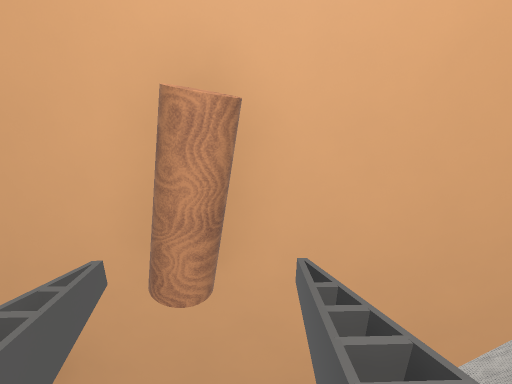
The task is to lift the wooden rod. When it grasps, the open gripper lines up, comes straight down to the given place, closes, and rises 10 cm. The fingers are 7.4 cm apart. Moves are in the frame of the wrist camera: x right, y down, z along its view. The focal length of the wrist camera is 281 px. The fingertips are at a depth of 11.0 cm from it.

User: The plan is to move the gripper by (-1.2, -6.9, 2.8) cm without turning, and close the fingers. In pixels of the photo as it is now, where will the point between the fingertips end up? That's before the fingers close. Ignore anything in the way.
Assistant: (188, 113)

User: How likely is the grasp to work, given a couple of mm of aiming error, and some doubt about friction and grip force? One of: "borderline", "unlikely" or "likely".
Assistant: likely
